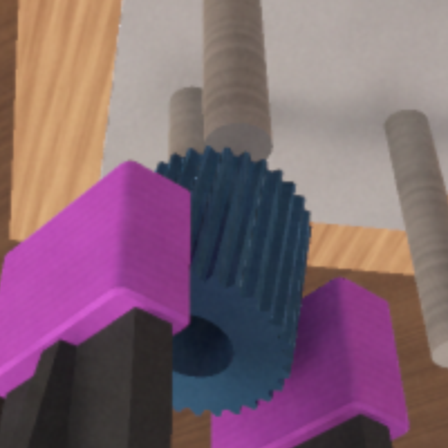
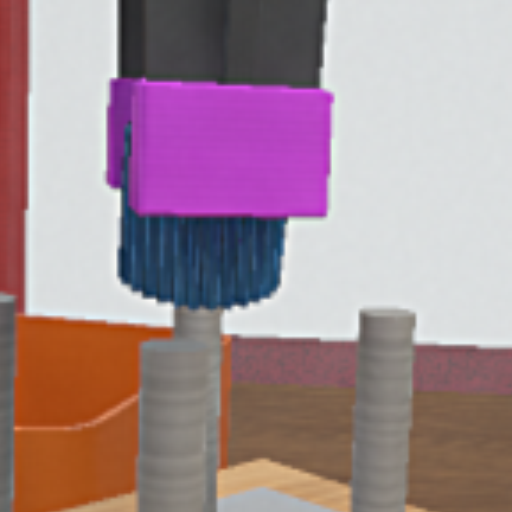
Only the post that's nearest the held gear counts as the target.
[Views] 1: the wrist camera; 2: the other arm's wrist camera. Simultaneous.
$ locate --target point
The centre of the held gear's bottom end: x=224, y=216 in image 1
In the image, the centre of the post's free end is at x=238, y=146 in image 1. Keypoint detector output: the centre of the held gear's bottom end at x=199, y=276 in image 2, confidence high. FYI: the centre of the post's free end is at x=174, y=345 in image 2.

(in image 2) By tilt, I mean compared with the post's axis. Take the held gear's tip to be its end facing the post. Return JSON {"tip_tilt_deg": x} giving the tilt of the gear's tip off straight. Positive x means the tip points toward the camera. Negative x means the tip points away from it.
{"tip_tilt_deg": -15}
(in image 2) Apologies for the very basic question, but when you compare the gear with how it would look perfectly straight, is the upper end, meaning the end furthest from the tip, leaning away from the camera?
No
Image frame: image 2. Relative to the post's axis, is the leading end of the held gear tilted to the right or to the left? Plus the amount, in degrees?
Left, 3 degrees
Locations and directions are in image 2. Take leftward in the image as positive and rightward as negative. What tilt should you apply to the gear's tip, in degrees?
-3°
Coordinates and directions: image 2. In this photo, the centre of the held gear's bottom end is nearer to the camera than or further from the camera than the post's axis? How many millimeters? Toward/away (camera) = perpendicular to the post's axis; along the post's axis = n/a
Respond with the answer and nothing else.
Further, 0.4 mm
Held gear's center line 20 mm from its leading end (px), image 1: x=194, y=328
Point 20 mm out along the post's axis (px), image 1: x=243, y=263
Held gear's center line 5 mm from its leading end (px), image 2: x=201, y=245
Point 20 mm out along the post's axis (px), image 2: x=178, y=214
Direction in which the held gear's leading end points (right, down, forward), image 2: [-0.12, 0.92, 0.38]
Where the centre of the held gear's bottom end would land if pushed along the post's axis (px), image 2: x=197, y=345
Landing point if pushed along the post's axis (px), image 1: x=222, y=158
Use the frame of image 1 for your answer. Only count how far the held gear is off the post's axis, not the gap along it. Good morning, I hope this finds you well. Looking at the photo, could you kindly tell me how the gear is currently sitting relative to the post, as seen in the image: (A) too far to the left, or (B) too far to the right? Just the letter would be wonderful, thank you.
A
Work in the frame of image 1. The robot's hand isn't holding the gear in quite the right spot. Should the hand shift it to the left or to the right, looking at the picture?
It should shift it to the right.
